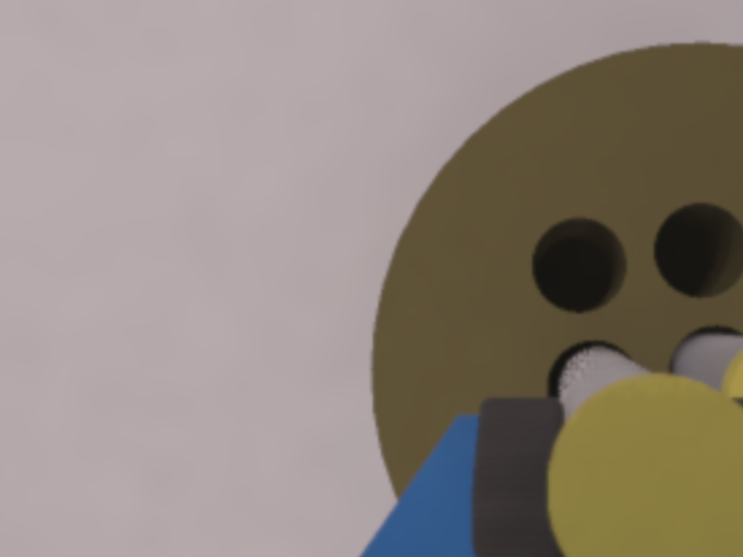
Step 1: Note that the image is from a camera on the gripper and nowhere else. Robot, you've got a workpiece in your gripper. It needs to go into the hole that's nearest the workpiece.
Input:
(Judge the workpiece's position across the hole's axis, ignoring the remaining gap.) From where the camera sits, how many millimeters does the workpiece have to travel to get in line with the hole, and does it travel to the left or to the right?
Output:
0.7 mm, to the left
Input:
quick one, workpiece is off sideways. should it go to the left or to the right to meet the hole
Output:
to the left
